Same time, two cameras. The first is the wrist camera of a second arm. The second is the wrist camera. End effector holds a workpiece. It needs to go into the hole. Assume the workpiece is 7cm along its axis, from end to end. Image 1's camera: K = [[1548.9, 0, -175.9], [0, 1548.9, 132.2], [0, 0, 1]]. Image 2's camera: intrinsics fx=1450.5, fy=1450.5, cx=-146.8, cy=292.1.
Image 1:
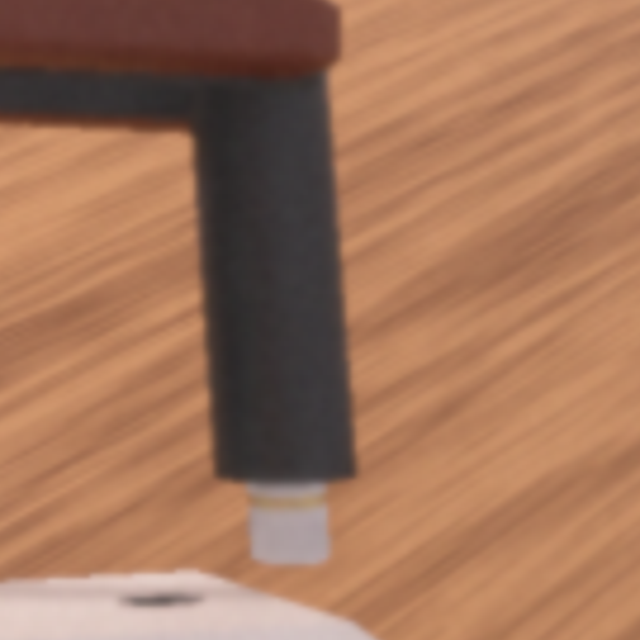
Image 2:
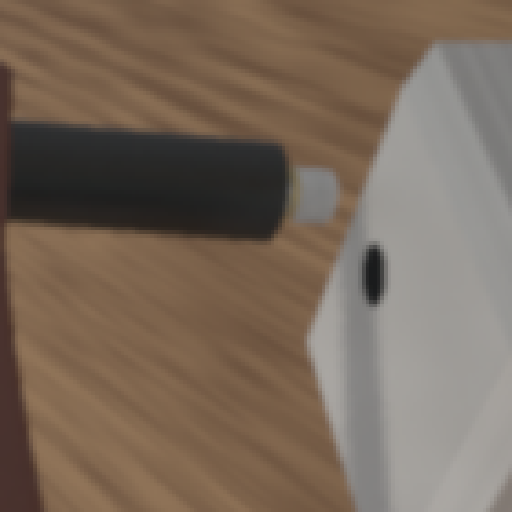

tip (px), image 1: (290, 557)
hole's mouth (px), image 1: (160, 600)
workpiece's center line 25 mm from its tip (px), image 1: (260, 131)
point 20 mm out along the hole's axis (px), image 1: (131, 260)
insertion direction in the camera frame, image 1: [0.05, 0.98, -0.19]
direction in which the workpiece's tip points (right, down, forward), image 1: [0.05, 1.00, -0.08]
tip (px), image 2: (326, 197)
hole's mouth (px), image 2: (373, 274)
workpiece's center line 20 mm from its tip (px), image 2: (83, 177)
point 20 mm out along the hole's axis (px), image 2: (116, 274)
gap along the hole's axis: 2 mm
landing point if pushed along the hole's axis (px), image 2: (353, 197)
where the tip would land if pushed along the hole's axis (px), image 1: (294, 595)
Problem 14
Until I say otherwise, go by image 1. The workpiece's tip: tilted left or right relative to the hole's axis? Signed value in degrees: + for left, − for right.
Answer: 2
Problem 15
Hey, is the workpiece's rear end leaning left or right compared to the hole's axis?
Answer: right
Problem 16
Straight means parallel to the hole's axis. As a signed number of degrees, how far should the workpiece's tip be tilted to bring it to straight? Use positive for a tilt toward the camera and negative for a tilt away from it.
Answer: +6°
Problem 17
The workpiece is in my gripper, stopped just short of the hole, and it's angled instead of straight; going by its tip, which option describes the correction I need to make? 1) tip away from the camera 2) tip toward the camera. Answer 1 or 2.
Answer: 2
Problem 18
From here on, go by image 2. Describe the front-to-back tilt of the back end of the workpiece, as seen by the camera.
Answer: Leaning toward the camera
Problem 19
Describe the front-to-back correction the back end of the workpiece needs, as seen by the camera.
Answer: Leaning away from the camera
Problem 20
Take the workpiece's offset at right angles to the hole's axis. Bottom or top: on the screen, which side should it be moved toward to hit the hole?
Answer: bottom
